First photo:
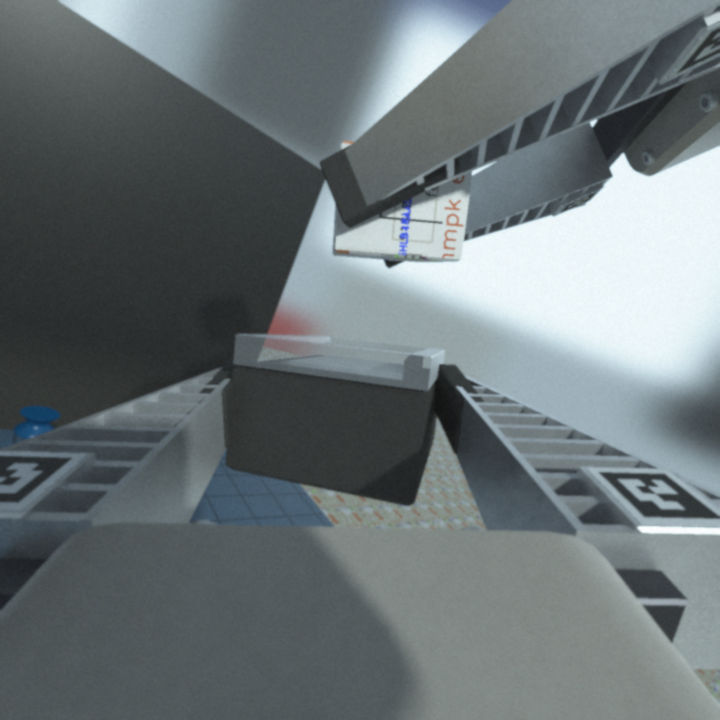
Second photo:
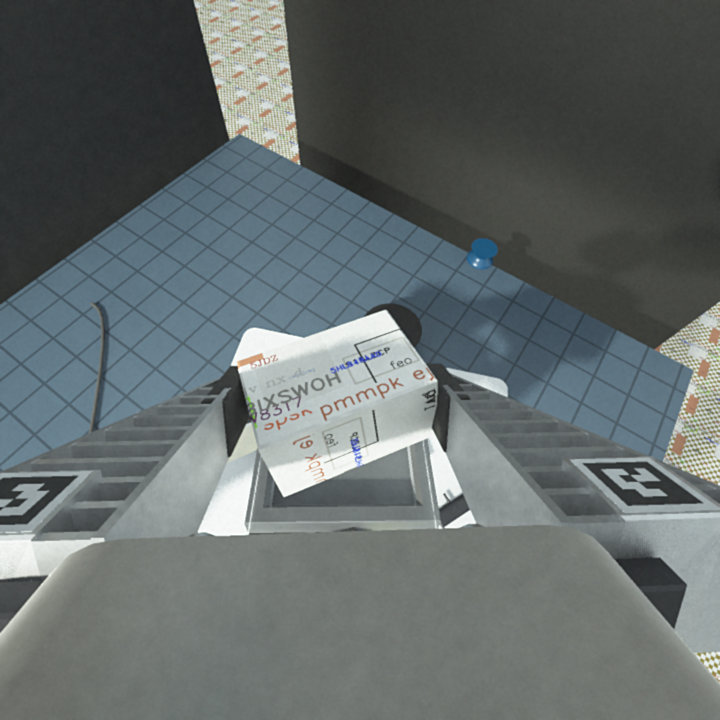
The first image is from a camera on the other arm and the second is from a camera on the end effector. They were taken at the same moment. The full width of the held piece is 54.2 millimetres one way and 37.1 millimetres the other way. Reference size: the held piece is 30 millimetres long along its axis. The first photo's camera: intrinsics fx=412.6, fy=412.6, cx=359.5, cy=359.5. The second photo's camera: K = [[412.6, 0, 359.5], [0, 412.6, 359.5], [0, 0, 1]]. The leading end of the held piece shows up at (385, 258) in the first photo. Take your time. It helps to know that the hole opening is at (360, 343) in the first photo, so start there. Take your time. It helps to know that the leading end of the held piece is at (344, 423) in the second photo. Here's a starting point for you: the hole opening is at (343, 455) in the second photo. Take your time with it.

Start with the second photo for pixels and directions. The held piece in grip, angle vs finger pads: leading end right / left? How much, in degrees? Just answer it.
right, 8 degrees
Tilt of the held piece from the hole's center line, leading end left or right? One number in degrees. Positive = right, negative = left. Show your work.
Leading end at (344, 423)
20 mm back along its center line: (335, 388)
If it were straight, that would be at (344, 387)
The difference has a component of 9.0 px left
At about 3.06 px/mm, that's 9.0 / 3.06 = 2.9 mm
Its rear end leans asin(2.9 / 20) = 8° that way, so its leading end points right
So: 8
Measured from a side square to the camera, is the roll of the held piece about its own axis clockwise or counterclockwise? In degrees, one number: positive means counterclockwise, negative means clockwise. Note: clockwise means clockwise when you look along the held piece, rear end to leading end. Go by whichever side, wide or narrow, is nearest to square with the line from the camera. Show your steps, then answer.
Across its leading end, its midline runs from (274, 451) to (409, 398)
Square to the camera, that would run from (272, 442) to (413, 405)
So it's rolled about 8° counterclockwise
So: 8
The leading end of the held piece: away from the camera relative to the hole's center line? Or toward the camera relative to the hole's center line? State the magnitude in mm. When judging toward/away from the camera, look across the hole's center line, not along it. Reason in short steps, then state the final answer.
The second photo: leading end at (344, 423), hole at (343, 455)
The first photo: leading end at (385, 258), hole at (360, 343)
Let g be the gap along the axis, d the offset away from the second photo's camera, and s the offset to the right in the second photo
s ≈ 0.1 mm
In the second photo it looks 11.2 mm out along the axis: 0.52 g + 0.85 d = 11.2
In the first photo it looks 30.9 mm out along the axis: 1.0 g + 0.01 d + 0.04 s = 30.9
Solving: g = 31.0 mm, d = -5.8 mm
So: toward, 5.8 mm
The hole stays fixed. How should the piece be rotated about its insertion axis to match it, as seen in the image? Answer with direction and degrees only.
clockwise 20 degrees
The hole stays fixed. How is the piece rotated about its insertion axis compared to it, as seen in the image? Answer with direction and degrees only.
counterclockwise 20 degrees
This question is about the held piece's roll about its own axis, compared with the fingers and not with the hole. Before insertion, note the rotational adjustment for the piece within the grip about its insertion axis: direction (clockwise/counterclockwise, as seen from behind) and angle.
Clockwise, 19°
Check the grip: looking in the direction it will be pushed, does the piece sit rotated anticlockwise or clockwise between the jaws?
It sits rotated anticlockwise between the jaws.
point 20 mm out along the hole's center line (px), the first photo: (366, 288)
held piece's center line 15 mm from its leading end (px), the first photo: (389, 213)
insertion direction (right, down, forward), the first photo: [-0.10, 0.99, 0.08]
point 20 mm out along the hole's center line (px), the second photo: (343, 428)
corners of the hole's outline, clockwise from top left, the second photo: (280, 416), (406, 416), (417, 501), (268, 502)
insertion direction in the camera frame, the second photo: [-0.03, 0.70, 0.71]
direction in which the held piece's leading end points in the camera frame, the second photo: [0.12, 0.69, 0.72]
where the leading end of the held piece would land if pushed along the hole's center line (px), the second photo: (343, 468)
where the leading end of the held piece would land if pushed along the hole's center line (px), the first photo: (376, 345)
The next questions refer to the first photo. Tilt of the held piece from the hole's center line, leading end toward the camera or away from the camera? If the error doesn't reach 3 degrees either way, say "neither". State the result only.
away
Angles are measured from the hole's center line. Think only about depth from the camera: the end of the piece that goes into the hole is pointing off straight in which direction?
Away from the camera
